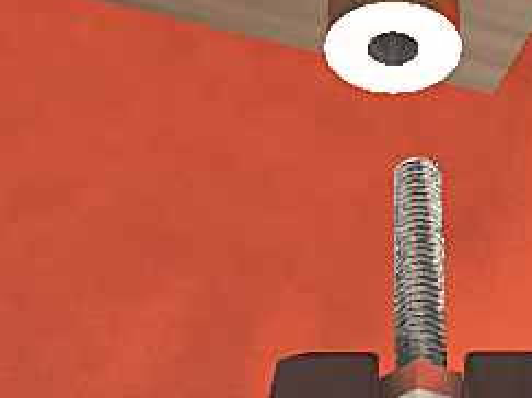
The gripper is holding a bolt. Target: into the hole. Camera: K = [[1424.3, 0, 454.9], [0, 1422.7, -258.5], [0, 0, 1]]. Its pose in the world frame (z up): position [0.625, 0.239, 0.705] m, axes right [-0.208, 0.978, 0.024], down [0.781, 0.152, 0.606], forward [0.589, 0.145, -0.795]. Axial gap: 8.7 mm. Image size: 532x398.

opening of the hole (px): [393, 48]
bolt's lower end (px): [417, 172]
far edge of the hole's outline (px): [393, 66]
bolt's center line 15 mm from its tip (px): [421, 383]
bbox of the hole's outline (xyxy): [366, 31, 419, 66]
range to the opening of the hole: 9.9 cm
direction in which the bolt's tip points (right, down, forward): [-0.04, -0.51, 0.86]
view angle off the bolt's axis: 48°
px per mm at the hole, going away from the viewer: 9.8
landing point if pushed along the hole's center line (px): [417, 64]

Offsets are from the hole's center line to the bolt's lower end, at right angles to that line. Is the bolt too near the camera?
No

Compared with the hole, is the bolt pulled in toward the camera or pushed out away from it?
Pushed out

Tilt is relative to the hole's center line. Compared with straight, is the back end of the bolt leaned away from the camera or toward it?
Toward the camera

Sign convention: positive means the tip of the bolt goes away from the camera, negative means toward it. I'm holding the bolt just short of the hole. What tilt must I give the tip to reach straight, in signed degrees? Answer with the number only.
-6

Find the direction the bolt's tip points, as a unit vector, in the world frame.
[0.11, 0.01, -0.99]

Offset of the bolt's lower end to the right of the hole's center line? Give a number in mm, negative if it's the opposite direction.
1.6

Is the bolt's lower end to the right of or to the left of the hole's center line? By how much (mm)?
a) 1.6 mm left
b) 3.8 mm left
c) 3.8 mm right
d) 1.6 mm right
d

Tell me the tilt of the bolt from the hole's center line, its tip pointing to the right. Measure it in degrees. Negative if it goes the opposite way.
-1

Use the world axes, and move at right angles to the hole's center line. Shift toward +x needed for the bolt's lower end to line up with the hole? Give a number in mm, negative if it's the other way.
-1.3

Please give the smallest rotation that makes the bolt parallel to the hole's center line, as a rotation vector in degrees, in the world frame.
[-1, 6, 0]
